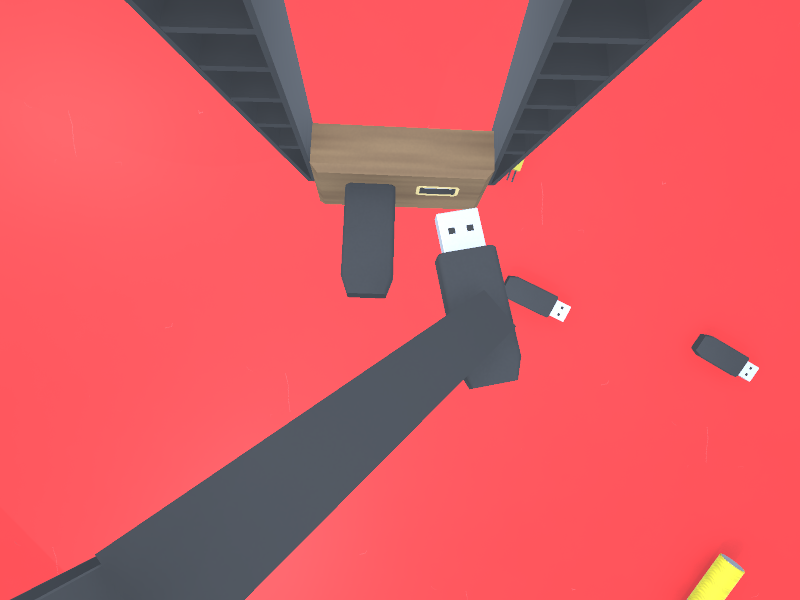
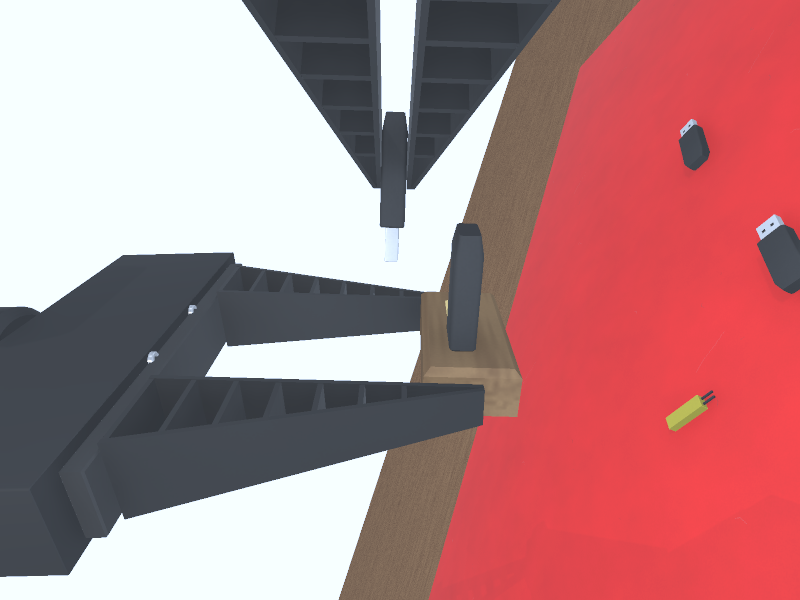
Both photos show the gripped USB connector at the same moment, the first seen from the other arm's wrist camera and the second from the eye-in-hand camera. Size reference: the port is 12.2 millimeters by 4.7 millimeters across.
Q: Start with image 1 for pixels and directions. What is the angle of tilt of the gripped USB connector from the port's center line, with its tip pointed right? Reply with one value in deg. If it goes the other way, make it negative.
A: -12
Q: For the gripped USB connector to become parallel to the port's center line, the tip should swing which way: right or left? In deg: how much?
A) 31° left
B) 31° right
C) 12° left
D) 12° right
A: D
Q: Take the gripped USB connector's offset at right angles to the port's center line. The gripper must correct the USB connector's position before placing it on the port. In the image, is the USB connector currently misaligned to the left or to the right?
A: To the right
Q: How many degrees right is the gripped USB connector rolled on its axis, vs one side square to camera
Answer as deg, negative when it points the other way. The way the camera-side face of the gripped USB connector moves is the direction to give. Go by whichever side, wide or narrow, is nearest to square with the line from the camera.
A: +13
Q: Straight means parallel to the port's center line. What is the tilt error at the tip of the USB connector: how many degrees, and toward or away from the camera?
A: 2° toward the camera
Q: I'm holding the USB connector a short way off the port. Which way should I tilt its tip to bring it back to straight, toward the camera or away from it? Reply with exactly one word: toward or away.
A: away
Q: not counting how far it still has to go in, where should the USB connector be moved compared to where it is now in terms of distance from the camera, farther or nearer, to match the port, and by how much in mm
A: farther, 23.3 mm
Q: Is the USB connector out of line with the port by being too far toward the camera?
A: Yes
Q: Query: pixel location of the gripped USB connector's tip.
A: x=455, y=213
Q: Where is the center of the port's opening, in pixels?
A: x=437, y=191
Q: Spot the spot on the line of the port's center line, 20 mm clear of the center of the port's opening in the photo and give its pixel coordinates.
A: x=436, y=247
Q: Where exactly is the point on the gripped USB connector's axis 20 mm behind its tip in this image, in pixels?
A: x=470, y=280
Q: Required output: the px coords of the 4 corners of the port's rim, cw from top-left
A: x=419, y=187, x=456, y=188, x=454, y=194, x=418, y=193
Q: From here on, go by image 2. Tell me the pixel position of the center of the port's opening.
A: x=455, y=308
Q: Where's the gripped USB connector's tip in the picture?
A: x=391, y=259
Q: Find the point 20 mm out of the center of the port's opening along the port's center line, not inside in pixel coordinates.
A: x=458, y=257
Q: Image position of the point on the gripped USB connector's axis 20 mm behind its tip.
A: x=393, y=202
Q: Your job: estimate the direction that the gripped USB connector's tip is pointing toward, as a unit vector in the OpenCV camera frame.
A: [-0.03, 0.97, 0.23]
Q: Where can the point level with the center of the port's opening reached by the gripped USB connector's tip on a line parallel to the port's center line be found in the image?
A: x=391, y=303
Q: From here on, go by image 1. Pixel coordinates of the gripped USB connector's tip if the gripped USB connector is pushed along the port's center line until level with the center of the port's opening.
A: x=455, y=156
